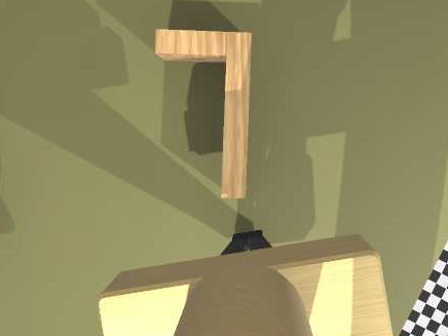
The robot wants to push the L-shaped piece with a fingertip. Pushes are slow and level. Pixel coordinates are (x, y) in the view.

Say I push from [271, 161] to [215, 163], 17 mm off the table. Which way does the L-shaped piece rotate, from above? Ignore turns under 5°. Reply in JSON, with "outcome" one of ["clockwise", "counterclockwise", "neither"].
{"outcome": "clockwise"}
